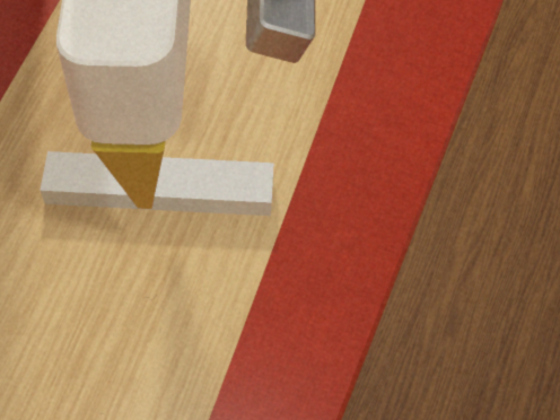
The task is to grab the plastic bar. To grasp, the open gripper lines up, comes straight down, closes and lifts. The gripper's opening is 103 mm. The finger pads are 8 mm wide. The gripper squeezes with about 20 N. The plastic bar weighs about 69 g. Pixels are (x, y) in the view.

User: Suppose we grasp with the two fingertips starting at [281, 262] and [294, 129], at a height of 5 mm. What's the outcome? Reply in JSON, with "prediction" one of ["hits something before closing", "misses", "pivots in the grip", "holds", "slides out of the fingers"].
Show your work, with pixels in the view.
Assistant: Way in: clear.
Between the pads: nothing. They close 6 mm to the side of it.
Answer: {"prediction": "misses"}
